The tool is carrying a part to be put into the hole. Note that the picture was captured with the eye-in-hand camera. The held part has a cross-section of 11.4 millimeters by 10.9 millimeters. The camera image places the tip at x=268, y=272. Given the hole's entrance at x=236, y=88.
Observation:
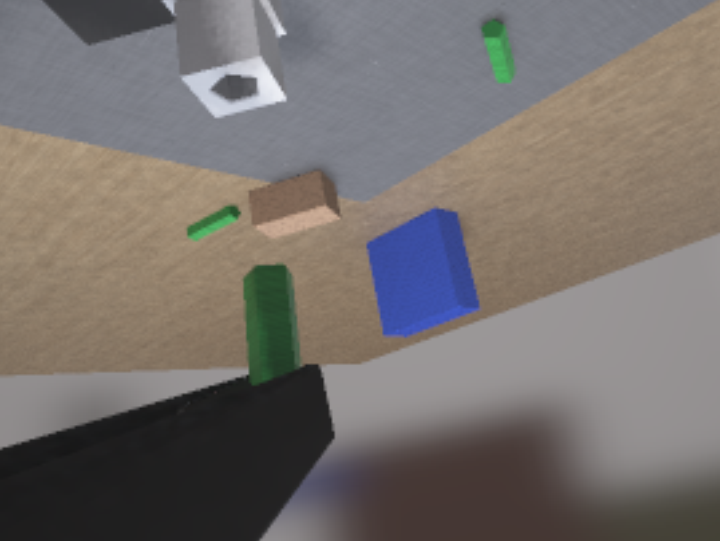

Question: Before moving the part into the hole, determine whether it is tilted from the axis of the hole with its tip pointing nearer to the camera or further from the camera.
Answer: further
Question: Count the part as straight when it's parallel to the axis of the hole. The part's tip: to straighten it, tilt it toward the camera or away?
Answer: Toward, by 5°.
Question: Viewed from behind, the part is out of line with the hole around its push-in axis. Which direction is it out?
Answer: Counterclockwise
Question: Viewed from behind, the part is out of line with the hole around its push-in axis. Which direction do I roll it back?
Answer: Clockwise
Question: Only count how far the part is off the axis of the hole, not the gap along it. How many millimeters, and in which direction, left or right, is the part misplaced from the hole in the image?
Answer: 2 mm, right
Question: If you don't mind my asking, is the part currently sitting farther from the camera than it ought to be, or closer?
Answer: farther
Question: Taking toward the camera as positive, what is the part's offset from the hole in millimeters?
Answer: -6 mm
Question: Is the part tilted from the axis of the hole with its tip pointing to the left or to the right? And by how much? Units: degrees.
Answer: 3° right
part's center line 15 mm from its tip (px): x=273, y=334
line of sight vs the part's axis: 67°
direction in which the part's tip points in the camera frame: [-0.16, -0.89, 0.43]
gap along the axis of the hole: 46 mm
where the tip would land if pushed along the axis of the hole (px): x=245, y=101
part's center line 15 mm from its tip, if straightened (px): x=276, y=335
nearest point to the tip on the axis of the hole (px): x=258, y=265
